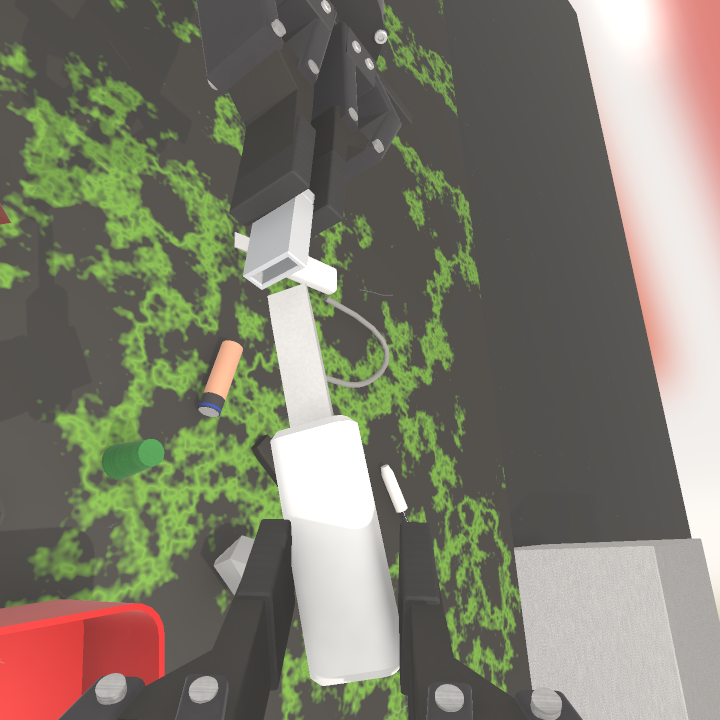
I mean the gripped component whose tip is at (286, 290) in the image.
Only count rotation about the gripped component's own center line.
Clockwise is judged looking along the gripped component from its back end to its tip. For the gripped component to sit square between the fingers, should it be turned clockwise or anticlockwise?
clockwise

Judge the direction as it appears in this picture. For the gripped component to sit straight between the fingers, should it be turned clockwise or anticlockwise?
clockwise

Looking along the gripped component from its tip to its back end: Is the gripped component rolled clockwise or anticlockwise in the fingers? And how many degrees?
clockwise, 17°

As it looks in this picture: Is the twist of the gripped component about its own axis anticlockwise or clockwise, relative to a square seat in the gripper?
anticlockwise
